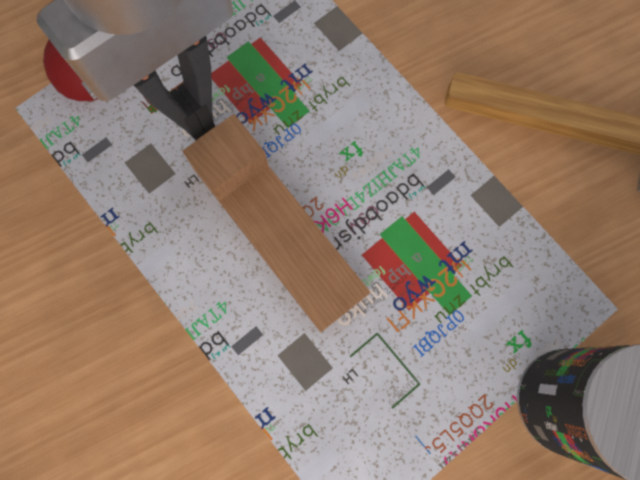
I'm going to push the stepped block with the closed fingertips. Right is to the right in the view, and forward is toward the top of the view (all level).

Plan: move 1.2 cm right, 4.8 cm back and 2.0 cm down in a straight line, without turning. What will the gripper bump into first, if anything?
The stepped block
